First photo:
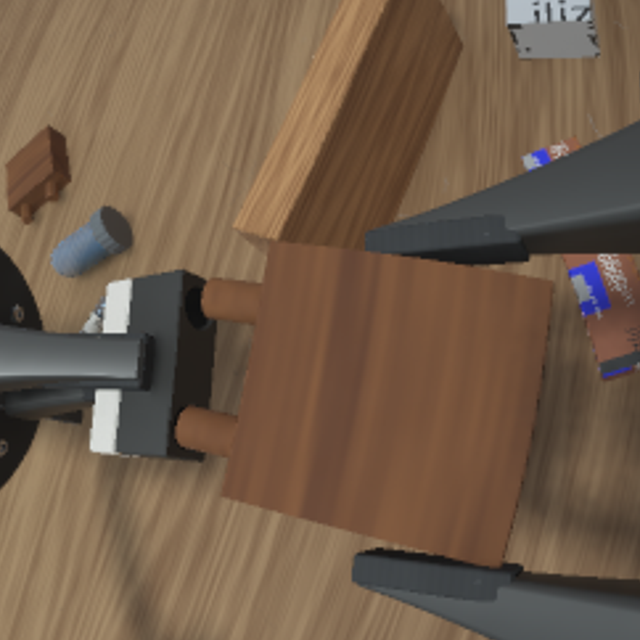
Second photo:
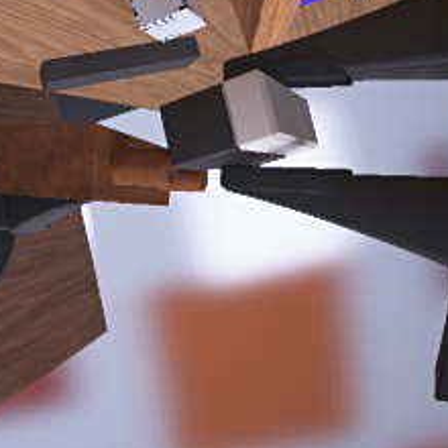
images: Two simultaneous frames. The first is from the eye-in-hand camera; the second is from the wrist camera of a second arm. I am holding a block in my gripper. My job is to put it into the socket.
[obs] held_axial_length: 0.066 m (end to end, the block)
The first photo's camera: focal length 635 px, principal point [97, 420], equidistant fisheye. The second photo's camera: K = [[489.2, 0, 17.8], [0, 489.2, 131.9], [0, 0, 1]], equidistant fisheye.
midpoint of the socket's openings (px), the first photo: [195, 366]
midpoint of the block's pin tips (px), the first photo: [197, 361]
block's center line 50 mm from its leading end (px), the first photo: [445, 409]
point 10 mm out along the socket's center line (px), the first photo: [233, 364]
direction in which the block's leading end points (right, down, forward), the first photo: [-0.82, -0.20, 0.53]
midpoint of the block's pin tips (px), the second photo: [190, 172]
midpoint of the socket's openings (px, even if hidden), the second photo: [204, 142]
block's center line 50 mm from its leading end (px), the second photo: [28, 167]
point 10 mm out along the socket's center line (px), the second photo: [170, 153]
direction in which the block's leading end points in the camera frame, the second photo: [0.78, -0.01, -0.62]
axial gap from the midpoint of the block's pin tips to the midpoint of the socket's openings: 0.0054 m
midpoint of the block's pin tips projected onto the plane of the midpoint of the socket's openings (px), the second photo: [209, 167]
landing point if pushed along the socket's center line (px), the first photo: [176, 362]
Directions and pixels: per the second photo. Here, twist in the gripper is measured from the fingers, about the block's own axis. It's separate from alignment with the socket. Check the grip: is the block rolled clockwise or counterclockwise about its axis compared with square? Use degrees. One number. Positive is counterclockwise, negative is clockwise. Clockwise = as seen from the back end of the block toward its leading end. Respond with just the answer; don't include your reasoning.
1
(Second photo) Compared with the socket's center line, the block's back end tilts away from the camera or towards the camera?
towards
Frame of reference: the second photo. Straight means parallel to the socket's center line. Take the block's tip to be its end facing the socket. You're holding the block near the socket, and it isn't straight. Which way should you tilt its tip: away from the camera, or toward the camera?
toward
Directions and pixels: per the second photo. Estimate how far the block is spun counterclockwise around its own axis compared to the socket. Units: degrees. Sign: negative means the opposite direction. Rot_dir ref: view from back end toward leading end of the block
3
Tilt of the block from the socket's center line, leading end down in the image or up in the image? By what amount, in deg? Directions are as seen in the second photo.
down, 16 degrees
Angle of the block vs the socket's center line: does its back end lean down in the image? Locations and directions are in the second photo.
no
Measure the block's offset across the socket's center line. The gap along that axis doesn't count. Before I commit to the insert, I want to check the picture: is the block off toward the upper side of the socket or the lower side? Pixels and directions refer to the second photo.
It's off toward the lower side in the picture.
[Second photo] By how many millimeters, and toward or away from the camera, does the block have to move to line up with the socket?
1.4 mm away from the camera.
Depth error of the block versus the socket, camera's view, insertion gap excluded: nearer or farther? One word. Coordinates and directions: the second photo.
nearer
